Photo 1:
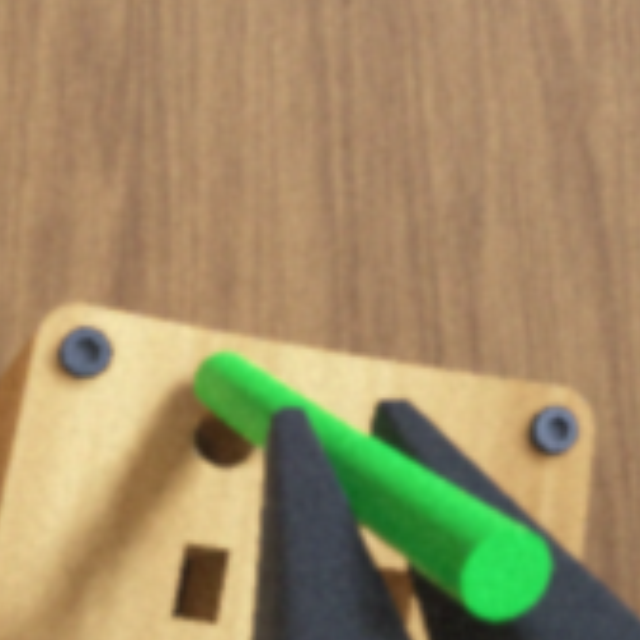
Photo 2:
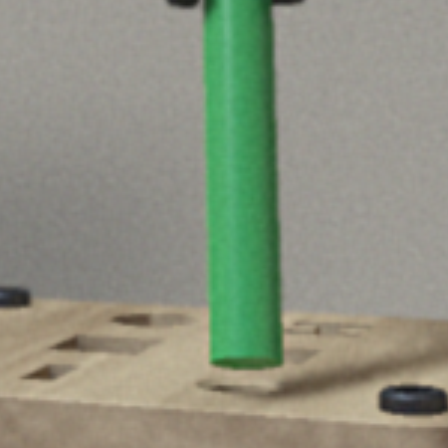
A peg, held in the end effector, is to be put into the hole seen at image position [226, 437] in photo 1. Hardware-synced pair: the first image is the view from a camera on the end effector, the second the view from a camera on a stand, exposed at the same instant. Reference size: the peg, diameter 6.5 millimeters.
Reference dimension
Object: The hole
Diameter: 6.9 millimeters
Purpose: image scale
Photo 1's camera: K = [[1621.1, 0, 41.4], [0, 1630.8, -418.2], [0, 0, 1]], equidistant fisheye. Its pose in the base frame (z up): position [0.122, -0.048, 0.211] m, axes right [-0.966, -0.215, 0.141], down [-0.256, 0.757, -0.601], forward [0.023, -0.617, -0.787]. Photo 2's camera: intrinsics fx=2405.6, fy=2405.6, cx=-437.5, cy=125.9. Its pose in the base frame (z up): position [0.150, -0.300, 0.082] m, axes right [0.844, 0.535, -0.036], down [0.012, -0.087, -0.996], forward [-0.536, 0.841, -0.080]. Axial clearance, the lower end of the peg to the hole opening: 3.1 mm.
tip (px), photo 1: (223, 380)
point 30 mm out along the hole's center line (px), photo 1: (308, 393)
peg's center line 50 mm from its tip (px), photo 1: (401, 504)
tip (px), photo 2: (246, 363)
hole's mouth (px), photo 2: (241, 384)
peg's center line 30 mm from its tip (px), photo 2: (238, 48)
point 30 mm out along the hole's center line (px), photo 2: (236, 62)
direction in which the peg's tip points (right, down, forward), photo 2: [-0.05, 0.96, -0.28]
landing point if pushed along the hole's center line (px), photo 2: (247, 397)
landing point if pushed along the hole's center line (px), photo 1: (216, 385)
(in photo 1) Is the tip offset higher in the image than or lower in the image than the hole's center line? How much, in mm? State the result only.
higher, 5.9 mm
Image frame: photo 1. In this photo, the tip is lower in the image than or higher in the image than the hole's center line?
higher
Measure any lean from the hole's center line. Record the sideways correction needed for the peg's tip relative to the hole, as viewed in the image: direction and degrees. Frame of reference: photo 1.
Right, 2°
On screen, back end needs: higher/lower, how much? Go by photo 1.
Higher, 21°
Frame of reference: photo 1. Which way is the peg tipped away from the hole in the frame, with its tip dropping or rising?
rising
